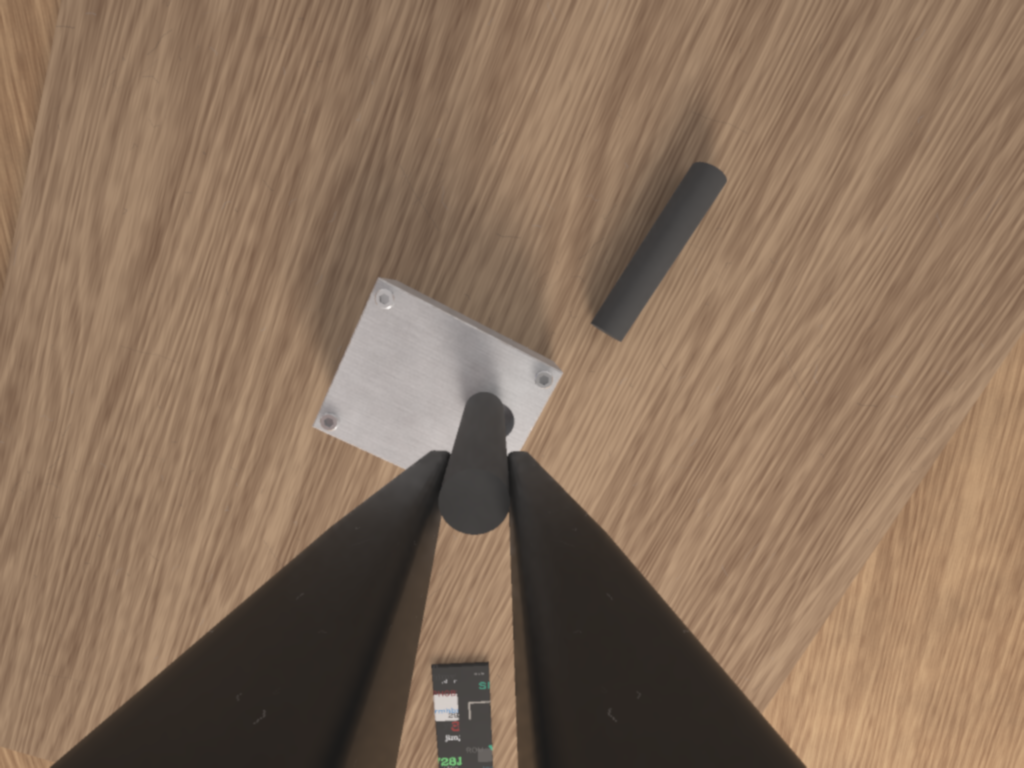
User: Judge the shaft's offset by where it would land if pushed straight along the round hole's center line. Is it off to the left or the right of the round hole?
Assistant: left

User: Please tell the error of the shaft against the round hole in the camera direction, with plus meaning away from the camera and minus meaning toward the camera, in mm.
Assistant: -4.3 mm

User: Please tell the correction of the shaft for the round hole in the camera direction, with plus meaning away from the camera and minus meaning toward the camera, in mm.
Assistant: +4.3 mm

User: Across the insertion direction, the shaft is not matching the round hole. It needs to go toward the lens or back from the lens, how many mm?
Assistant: Back from the lens, 4.3 mm.
